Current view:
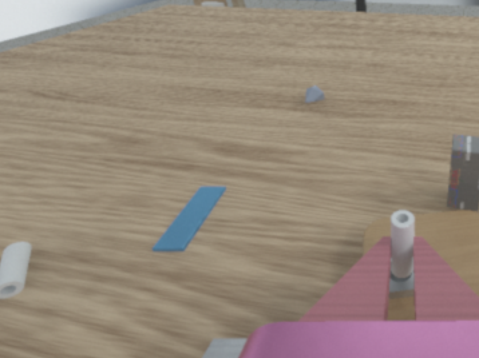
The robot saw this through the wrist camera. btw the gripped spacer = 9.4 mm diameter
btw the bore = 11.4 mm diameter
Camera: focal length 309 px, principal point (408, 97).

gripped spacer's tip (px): (401, 268)
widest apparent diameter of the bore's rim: 25 px
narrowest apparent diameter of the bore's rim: 24 px
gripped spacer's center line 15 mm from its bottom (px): (402, 242)
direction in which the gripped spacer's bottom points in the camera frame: [-0.02, 0.92, 0.38]
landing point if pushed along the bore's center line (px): (402, 276)
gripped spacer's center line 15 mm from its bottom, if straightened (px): (401, 246)
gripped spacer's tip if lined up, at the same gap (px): (399, 261)
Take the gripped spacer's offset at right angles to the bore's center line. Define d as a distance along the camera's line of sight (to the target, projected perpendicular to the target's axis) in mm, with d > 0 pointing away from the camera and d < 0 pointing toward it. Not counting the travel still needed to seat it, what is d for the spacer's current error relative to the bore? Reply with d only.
-2.9
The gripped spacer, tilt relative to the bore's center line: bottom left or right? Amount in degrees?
left, 1°
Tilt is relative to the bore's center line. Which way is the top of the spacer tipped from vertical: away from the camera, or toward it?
away
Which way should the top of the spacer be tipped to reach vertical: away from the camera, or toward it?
toward
